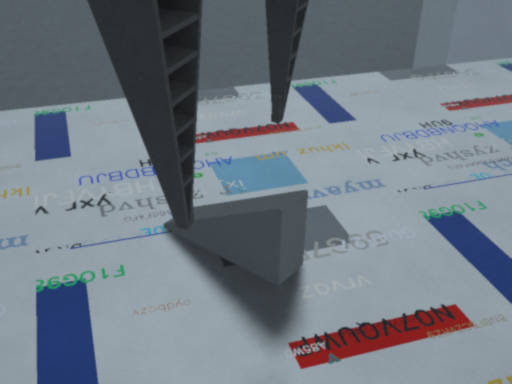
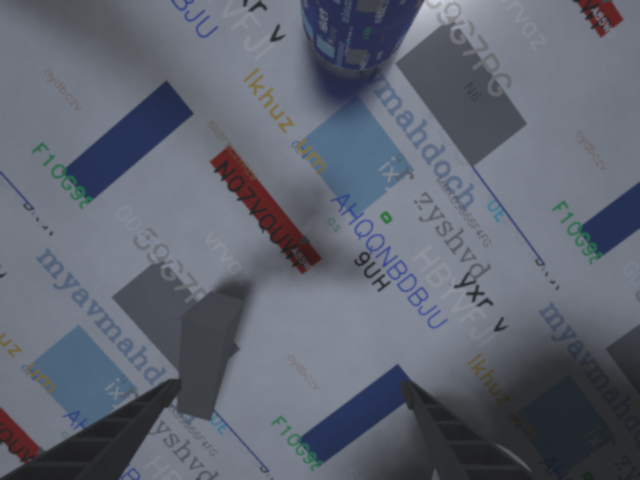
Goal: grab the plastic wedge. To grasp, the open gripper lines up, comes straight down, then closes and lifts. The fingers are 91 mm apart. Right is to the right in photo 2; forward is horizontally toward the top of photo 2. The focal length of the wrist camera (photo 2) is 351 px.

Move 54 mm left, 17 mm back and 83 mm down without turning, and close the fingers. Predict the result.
It's held firmly, and lifts cleanly.
